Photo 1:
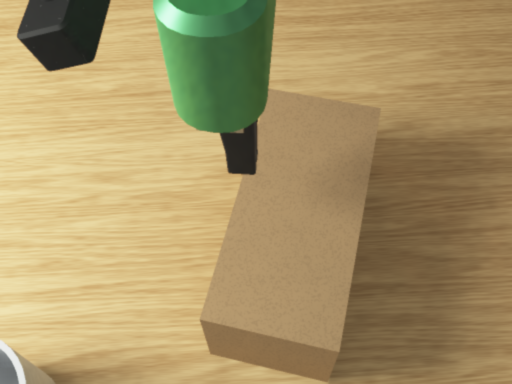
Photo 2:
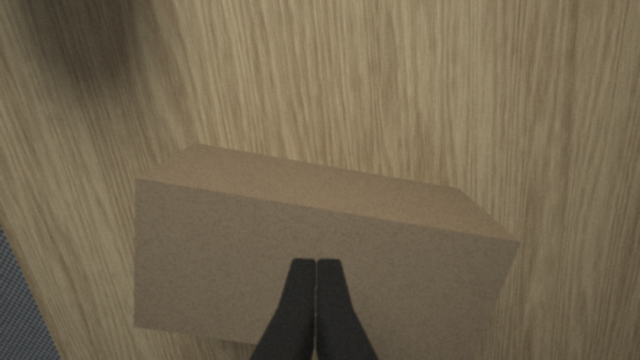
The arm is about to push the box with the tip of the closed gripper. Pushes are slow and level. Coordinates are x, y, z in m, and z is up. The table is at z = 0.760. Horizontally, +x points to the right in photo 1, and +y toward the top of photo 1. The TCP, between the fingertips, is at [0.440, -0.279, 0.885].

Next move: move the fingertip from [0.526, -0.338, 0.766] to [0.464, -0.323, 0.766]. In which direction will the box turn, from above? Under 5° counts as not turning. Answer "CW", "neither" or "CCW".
CW
